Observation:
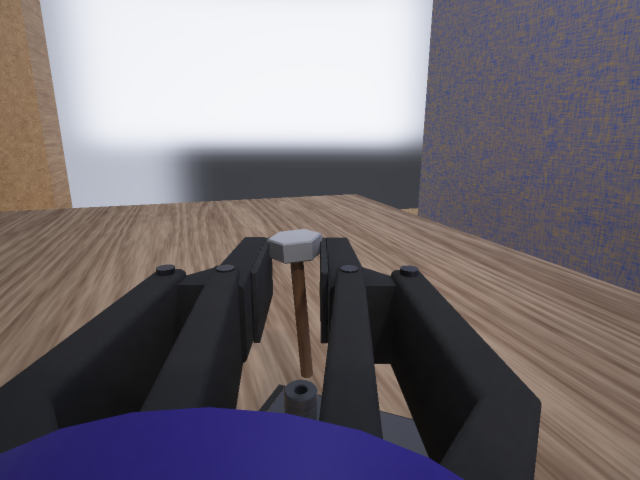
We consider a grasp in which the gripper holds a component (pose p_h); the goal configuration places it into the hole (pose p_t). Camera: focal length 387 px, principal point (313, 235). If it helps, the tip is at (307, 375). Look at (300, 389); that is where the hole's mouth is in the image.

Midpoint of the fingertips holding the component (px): (296, 266)
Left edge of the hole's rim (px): (293, 389)
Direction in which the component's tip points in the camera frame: [0.07, 0.96, 0.27]
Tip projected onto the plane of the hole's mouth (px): (307, 393)
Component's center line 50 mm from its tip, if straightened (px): (306, 250)
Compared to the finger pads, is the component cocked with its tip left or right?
Right
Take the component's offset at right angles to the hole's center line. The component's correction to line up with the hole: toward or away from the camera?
Away
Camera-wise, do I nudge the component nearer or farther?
farther
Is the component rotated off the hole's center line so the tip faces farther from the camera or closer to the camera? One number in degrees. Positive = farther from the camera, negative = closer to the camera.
+1.1
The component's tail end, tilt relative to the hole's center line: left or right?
Left
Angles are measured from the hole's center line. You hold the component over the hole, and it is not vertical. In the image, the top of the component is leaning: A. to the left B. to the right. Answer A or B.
A
